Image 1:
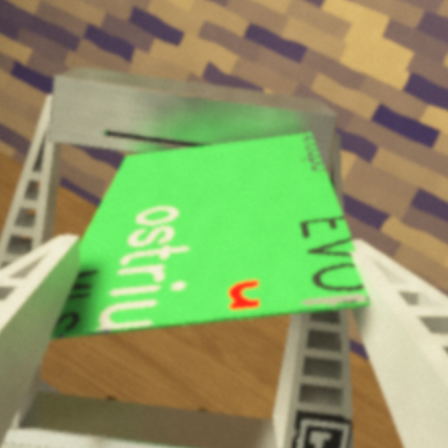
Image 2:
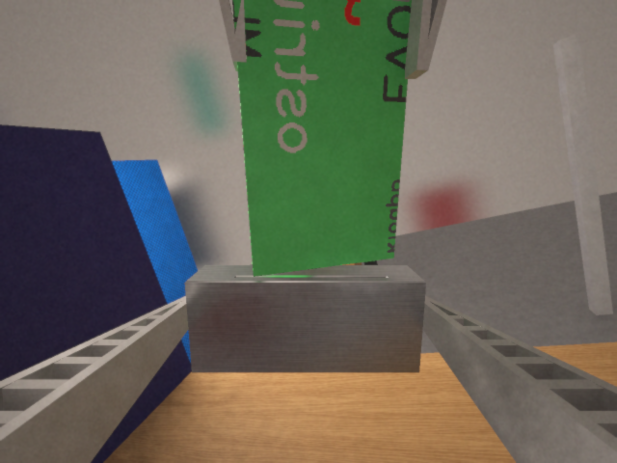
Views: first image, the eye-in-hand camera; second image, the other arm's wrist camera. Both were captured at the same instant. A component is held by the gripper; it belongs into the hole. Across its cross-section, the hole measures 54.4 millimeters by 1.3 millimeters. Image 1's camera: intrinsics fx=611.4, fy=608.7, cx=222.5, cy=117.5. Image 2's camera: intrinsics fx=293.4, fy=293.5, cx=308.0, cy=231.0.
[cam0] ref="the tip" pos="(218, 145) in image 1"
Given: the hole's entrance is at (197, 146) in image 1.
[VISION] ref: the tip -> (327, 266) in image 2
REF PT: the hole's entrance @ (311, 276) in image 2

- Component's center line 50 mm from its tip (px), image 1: (210, 221)
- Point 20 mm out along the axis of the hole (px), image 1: (194, 161)
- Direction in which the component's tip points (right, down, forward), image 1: [0.03, -0.27, 0.96]
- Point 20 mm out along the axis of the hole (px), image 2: (311, 222)
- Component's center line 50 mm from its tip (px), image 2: (328, 120)
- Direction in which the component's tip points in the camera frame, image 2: [0.01, 0.96, 0.30]
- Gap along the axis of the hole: 3.3 mm
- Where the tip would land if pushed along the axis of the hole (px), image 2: (327, 275)
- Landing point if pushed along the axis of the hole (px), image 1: (218, 143)

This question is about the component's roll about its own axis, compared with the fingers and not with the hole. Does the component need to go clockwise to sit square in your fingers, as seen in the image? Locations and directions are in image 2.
Yes

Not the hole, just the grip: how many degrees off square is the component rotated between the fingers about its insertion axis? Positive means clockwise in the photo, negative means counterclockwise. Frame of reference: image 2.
-9°

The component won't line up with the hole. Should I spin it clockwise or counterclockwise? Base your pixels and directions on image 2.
Spin it 16° clockwise.

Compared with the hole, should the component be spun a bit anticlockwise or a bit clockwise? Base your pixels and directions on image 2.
clockwise

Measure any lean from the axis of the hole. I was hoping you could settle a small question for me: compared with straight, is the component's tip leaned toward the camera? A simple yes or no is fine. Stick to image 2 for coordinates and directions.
No

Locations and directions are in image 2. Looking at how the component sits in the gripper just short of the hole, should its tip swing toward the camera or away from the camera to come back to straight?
Its tip should swing 7° toward the camera.

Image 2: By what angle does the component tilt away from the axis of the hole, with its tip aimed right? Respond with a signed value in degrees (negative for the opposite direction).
1

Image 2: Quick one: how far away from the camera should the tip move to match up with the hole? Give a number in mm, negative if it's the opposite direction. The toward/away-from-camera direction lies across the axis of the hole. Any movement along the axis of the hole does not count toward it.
-1.8

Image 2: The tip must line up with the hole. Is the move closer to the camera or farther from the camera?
Closer

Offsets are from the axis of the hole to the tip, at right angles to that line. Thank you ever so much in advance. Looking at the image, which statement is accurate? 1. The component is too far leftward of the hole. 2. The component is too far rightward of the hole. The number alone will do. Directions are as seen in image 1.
2

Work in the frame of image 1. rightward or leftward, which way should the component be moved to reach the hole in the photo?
leftward
